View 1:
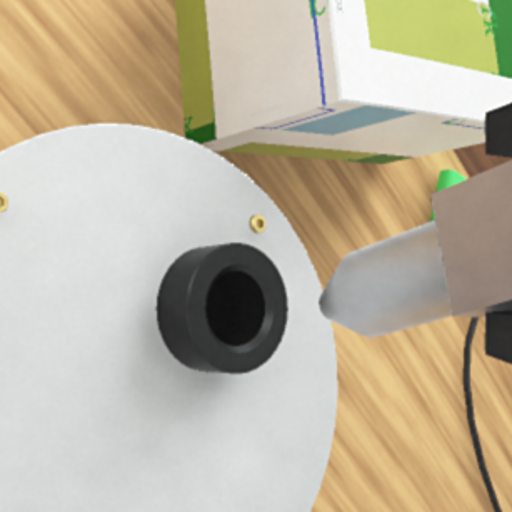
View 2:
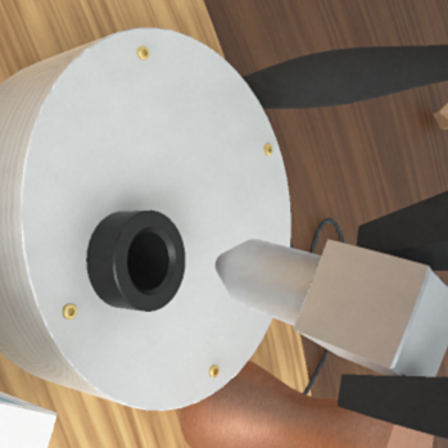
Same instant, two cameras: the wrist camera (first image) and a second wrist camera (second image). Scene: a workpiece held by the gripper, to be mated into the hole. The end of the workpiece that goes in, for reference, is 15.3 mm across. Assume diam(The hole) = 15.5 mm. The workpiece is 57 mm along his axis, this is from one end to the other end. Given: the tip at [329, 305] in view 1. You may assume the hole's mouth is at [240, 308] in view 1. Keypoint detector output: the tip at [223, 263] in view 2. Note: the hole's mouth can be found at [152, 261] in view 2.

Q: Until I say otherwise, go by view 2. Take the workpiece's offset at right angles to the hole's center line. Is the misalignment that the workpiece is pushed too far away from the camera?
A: No
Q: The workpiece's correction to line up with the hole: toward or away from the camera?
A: Away
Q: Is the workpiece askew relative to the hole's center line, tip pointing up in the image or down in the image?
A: up
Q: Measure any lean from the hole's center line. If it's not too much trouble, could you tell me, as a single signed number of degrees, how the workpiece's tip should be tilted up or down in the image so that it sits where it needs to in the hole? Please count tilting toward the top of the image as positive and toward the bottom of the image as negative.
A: -10°
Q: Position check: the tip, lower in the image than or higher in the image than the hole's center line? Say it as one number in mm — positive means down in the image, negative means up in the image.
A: 0
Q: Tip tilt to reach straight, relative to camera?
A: 6° toward the camera.
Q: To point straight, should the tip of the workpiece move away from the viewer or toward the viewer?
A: toward
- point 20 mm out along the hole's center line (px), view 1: [305, 306]
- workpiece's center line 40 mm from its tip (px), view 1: [509, 246]
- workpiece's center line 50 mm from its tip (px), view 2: [401, 323]
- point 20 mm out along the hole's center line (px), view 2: [208, 264]
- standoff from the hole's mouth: 25 mm
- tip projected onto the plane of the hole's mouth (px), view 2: [149, 260]
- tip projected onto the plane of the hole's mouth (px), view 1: [244, 307]
